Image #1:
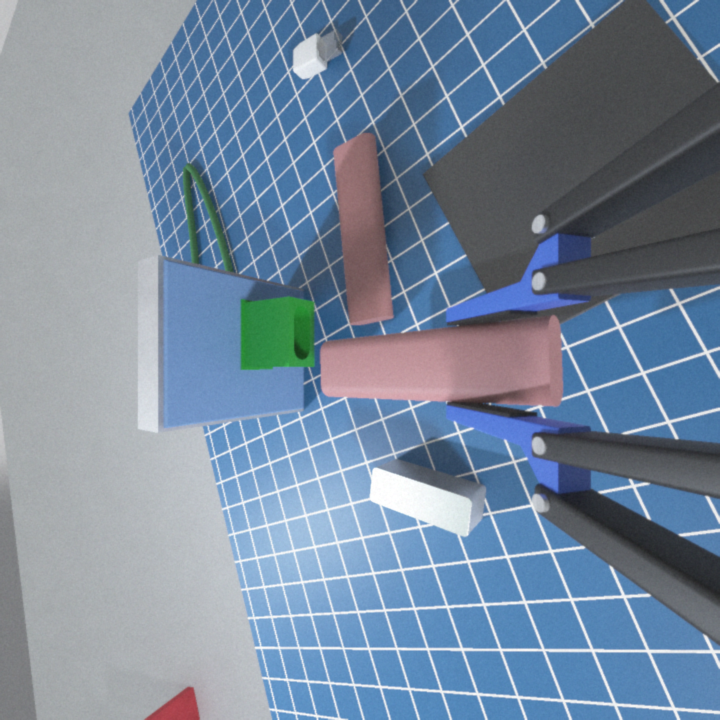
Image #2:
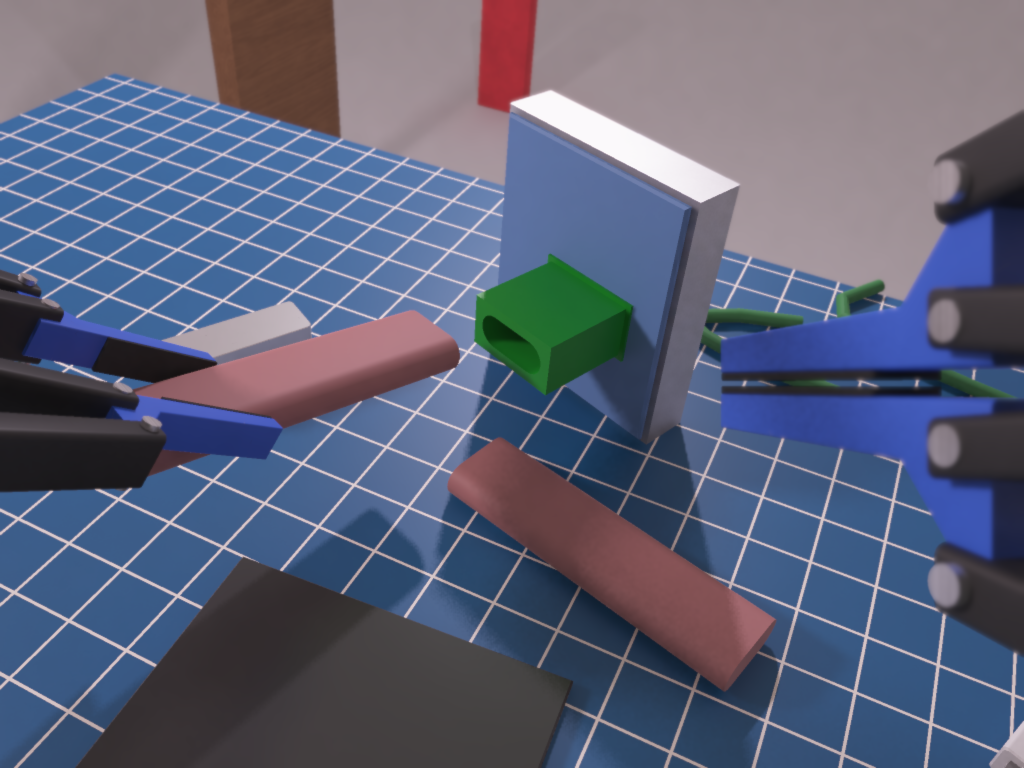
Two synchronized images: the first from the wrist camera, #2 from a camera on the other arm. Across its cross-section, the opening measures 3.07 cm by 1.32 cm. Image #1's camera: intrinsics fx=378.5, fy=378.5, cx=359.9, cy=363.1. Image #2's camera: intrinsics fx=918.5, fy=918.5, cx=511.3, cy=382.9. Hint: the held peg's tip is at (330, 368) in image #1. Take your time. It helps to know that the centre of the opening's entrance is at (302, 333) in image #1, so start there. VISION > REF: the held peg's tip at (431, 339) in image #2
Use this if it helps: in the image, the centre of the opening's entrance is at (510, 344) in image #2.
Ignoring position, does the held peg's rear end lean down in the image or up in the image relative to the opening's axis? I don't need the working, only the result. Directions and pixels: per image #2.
up
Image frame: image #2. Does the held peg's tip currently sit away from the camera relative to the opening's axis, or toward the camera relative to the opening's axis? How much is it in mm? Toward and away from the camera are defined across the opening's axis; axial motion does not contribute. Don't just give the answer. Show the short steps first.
Image #2: leading end at (431, 339), opening at (510, 344)
Image #1: leading end at (330, 368), opening at (302, 333)
Let g be the gap along the axis, d the offset away from image #2's camera, and s the offset downward in image #2
s ≈ -13.9 mm
In image #2 it looks 24.3 mm out along the axis: 0.83 g + 0.56 d + 0.01 s = 24.3
In image #1 it looks 20.2 mm across the axis (down is positive): 0.77 d - 0.64 s = 20.2
Solving: g = 19.5 mm, d = 14.7 mm
Answer: 14.7 mm away
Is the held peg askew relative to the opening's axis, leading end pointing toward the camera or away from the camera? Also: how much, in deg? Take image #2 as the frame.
9 degrees away
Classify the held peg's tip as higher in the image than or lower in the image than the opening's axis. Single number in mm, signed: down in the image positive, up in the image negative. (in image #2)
-13.9
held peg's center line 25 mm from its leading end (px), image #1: (362, 367)
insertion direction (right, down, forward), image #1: [-0.83, 0.00, 0.56]
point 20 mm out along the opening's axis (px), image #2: (467, 366)
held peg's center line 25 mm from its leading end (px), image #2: (375, 357)
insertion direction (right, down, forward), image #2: [0.74, -0.39, 0.54]
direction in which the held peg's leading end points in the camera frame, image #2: [0.70, -0.27, 0.67]
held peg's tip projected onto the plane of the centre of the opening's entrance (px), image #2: (473, 319)
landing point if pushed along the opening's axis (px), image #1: (303, 368)
